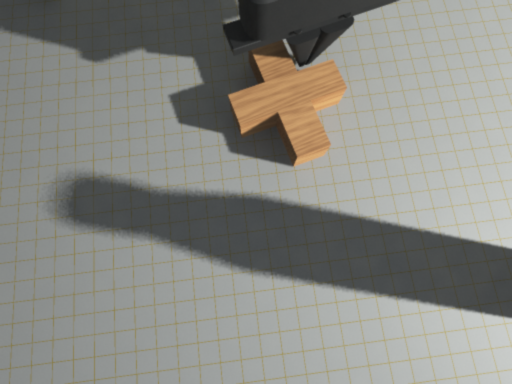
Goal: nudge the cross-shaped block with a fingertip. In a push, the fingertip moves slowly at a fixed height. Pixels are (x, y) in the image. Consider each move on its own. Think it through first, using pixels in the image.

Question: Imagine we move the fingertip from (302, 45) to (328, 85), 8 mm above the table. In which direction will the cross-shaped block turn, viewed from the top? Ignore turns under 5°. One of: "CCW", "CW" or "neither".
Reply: Center of mass: (286, 99)
Looking along the push, its line passes 37 mm left of the center of mass.
Pushing on the left turns it clockwise.
Answer: CW

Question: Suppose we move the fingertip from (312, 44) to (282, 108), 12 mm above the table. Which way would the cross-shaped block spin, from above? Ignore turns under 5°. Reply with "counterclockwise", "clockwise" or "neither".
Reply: Center of mass: (286, 99)
Looking along the push, its line passes 1 mm left of the center of mass.
That leaves almost no lever to turn it.
Answer: neither
